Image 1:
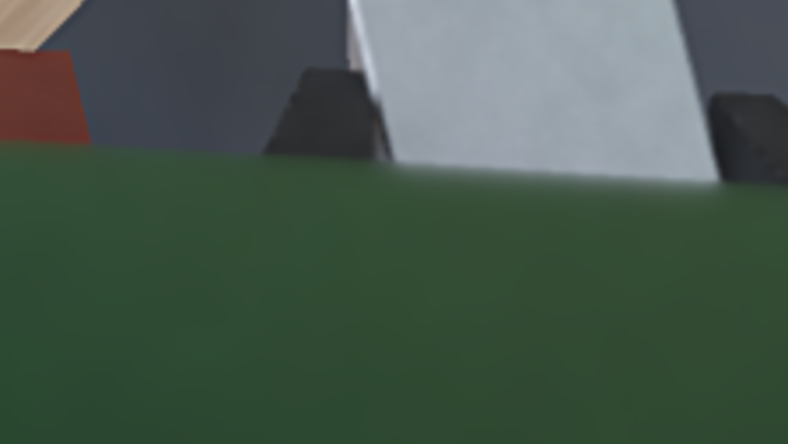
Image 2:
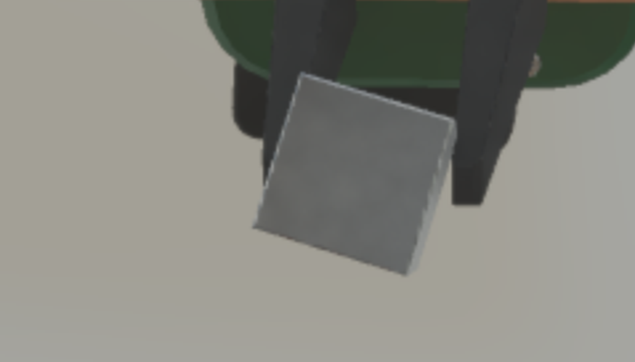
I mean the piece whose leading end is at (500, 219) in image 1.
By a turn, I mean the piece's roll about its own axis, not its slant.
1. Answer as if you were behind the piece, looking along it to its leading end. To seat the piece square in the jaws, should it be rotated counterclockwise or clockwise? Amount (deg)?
Clockwise, 16°
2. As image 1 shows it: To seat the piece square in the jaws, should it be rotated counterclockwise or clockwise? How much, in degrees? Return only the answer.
Clockwise, 16°
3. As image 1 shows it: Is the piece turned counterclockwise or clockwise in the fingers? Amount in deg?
Counterclockwise, 16°
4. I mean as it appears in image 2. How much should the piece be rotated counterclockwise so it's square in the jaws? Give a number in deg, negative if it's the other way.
16
